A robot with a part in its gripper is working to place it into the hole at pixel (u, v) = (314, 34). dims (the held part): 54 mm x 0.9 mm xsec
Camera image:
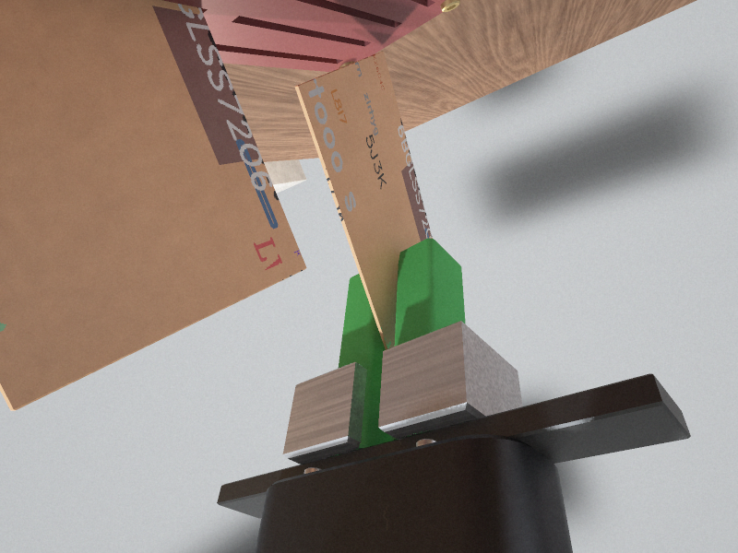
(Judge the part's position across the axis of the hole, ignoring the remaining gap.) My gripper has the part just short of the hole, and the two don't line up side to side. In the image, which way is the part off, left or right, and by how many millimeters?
Right, 4.8 mm

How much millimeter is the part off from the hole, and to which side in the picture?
4.8 mm to the right

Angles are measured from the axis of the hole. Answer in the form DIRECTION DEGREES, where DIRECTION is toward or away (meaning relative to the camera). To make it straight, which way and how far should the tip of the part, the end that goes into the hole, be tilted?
away 17

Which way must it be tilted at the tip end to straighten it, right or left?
left

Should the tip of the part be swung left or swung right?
It should be swung left.

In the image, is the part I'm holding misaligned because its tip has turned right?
Yes

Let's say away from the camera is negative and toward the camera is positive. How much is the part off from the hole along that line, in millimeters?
-8.2 mm

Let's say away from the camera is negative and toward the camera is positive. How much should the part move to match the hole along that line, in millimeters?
+8.2 mm

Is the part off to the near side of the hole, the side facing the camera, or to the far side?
far
